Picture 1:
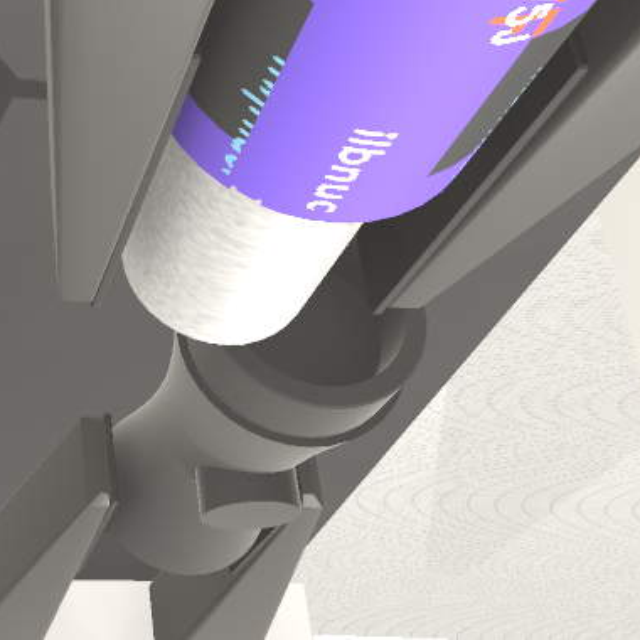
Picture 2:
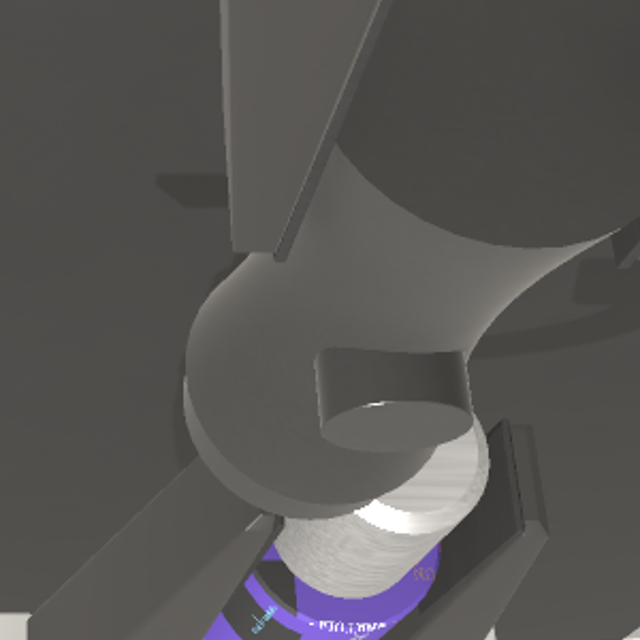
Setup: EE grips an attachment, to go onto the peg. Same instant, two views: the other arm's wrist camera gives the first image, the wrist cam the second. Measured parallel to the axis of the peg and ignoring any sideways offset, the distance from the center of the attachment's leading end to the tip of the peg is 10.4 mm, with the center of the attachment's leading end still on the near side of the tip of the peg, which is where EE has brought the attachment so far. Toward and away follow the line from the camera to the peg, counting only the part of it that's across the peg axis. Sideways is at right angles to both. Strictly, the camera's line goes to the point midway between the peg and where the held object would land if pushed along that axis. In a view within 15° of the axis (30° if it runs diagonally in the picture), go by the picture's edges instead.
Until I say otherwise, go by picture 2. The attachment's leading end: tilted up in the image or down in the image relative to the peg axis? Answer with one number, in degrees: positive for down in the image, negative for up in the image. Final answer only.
0

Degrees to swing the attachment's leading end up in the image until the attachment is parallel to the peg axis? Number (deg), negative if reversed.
0

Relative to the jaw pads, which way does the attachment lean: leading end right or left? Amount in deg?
Left, 1 degree

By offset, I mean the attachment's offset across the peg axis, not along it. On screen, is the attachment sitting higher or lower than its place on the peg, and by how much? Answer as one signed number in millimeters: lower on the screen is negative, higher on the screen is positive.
+0.8 mm

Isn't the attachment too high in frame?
Yes
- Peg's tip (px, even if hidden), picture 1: (211, 265)
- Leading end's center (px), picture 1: (316, 302)
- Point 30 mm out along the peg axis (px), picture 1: (156, 367)
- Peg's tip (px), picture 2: (407, 443)
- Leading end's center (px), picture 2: (299, 405)
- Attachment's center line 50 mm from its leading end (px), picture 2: (416, 210)
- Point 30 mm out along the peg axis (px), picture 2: (483, 350)
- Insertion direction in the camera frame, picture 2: [-0.06, 0.49, 0.87]
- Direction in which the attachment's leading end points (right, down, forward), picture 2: [-0.06, 0.49, 0.87]
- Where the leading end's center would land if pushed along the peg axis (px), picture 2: (281, 434)
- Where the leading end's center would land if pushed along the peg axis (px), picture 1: (344, 263)

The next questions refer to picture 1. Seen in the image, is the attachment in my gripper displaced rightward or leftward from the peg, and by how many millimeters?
Rightward, 12.3 mm

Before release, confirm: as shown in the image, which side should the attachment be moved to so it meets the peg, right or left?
Left
